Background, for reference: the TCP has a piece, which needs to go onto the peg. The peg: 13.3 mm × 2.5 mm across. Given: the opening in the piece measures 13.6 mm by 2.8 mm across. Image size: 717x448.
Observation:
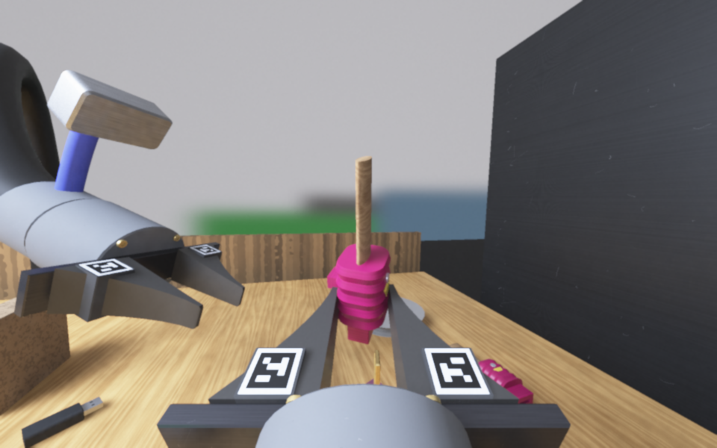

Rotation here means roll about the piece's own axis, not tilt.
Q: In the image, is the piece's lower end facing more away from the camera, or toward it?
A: Away
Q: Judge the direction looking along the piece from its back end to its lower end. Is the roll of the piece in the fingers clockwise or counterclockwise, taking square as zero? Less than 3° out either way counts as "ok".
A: Clockwise
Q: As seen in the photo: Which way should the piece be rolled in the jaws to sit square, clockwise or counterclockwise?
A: Counterclockwise
